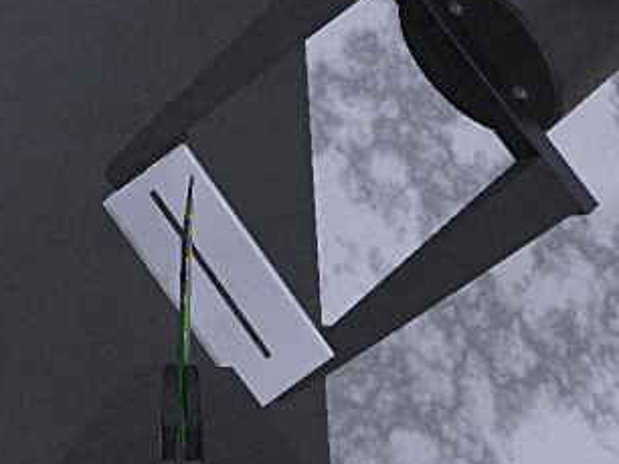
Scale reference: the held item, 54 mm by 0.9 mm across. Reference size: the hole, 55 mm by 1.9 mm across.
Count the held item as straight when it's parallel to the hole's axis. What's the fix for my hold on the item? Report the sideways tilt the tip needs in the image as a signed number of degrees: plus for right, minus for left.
-2°
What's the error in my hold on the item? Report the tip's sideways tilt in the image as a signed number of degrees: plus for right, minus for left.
2°
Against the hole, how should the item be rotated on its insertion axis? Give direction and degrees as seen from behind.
Anticlockwise 37°
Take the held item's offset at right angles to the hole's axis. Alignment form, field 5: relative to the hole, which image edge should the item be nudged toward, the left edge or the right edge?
Right edge
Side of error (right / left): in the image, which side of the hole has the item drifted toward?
Left
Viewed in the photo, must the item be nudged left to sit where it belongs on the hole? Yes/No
No
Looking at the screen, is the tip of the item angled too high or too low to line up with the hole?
Too high
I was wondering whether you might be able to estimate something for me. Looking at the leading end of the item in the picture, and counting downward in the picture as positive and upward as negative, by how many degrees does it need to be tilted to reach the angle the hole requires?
+4°
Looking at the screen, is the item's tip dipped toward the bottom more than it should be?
No
